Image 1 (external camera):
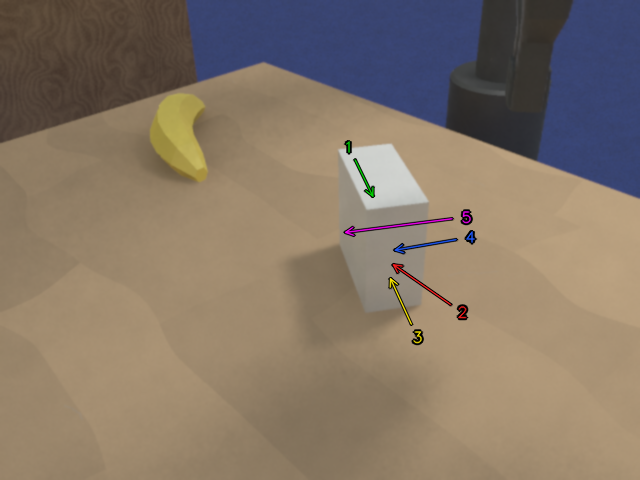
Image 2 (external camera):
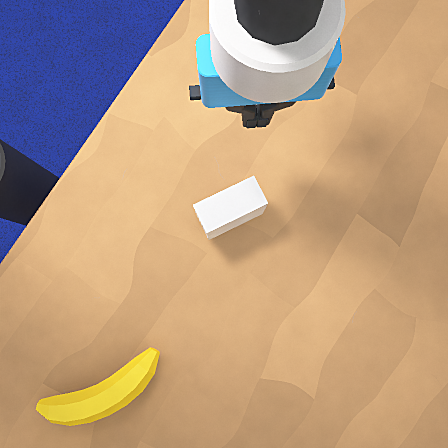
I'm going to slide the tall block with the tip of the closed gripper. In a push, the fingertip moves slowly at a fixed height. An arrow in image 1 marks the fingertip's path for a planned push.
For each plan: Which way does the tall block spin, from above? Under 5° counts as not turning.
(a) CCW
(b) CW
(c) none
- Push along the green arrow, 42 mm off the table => c
